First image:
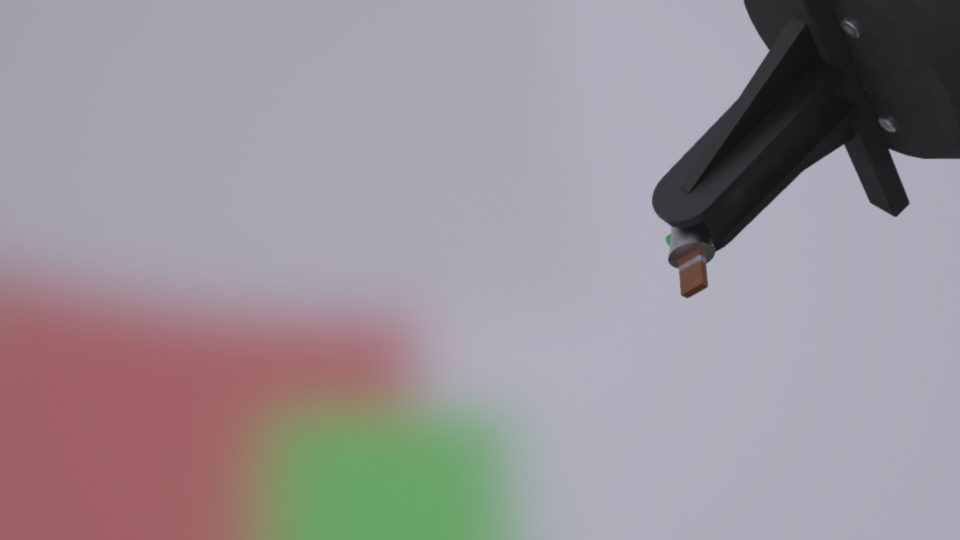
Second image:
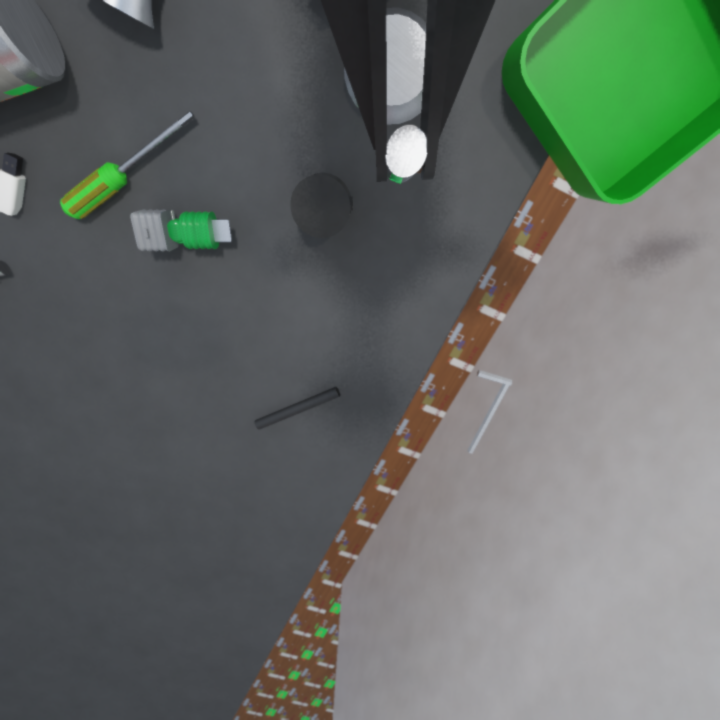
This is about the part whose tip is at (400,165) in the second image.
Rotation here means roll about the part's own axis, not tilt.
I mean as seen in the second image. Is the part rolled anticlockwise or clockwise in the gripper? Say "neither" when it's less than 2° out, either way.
clockwise

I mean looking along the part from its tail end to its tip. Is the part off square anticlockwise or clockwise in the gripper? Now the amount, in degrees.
clockwise, 22°

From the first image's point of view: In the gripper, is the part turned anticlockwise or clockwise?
anticlockwise

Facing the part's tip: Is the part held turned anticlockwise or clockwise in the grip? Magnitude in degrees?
anticlockwise, 22°
